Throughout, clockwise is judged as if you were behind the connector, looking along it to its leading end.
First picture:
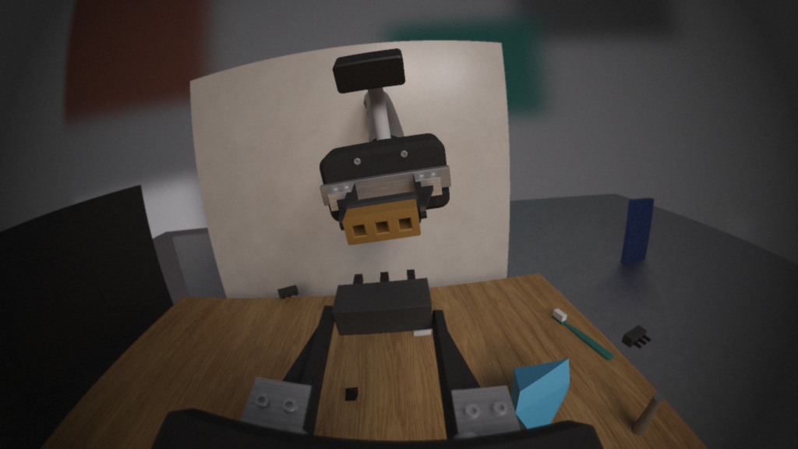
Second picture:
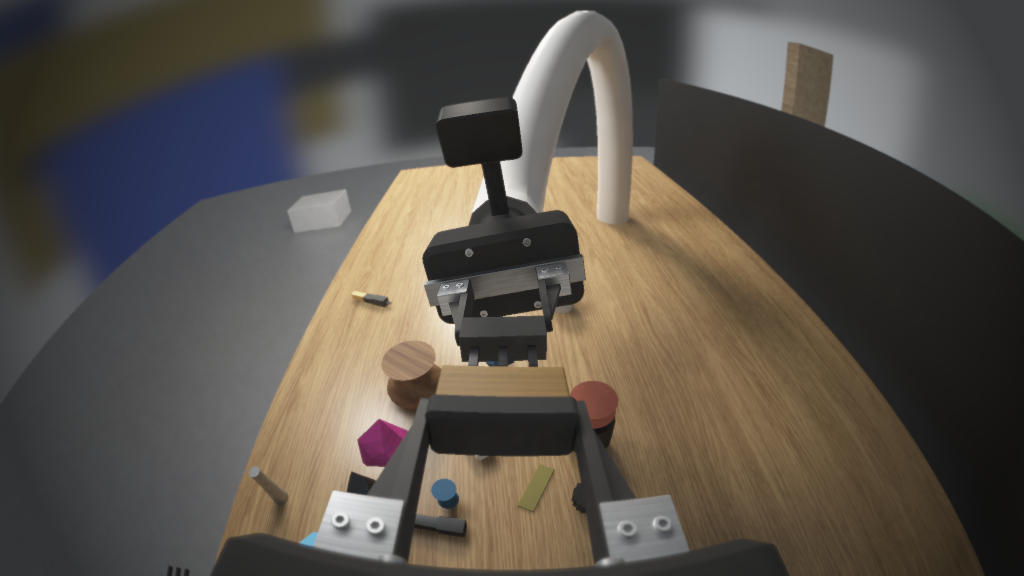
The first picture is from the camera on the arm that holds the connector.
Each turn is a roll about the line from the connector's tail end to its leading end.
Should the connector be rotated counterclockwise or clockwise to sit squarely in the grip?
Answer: clockwise
